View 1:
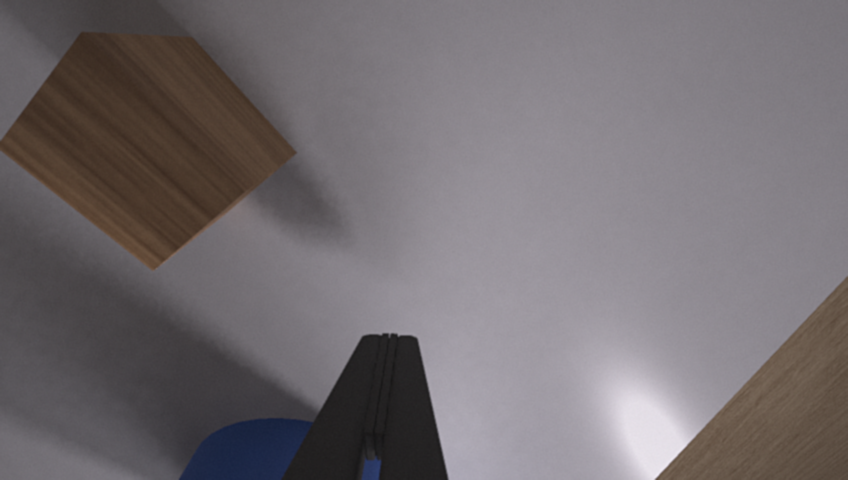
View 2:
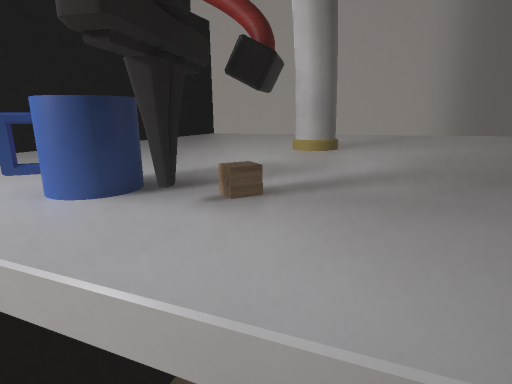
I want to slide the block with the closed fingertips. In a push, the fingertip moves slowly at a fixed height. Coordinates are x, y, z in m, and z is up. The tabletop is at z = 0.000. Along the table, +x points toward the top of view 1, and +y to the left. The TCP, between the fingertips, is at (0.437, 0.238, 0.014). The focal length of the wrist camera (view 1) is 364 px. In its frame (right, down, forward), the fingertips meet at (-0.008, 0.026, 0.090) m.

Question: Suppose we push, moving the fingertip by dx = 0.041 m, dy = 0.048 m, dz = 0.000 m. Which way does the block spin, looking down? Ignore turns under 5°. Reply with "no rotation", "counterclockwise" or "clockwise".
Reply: clockwise

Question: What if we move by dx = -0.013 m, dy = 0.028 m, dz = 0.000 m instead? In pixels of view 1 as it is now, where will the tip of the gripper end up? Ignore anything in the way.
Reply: (289, 379)

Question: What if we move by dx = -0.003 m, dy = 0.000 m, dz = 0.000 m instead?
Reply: (391, 354)

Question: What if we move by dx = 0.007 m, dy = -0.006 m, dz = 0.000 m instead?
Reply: (416, 322)

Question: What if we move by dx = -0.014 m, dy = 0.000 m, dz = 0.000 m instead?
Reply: (392, 383)

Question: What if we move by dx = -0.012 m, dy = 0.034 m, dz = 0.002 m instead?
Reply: (260, 381)
